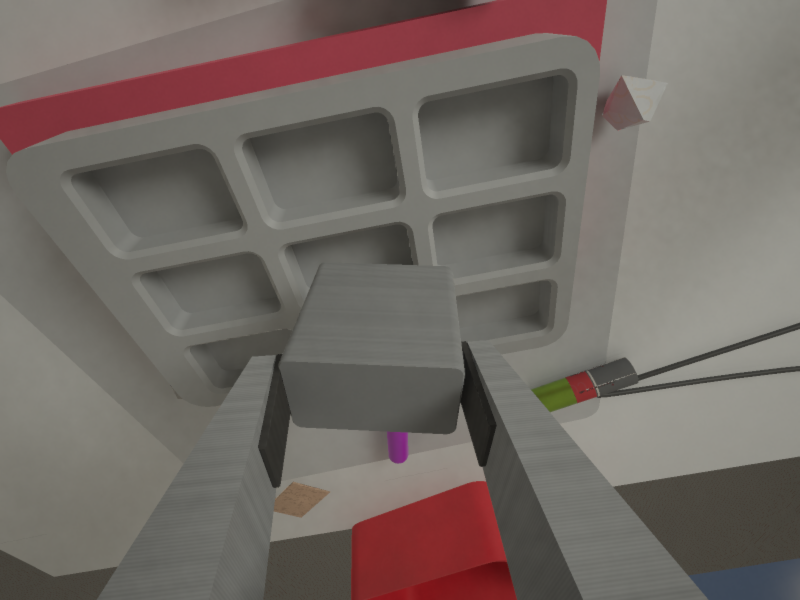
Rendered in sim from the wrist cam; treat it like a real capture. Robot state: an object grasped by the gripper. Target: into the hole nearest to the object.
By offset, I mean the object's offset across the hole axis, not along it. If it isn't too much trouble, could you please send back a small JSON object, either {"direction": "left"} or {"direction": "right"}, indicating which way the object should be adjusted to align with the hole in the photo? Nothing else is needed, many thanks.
{"direction": "left"}

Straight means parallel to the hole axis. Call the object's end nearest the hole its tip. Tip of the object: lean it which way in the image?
Left

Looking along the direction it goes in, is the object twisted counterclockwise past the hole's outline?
No.

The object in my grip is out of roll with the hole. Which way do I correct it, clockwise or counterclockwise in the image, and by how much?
Counterclockwise, by 10°.

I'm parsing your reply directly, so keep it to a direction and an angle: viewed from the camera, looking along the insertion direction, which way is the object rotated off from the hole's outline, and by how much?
clockwise 10°
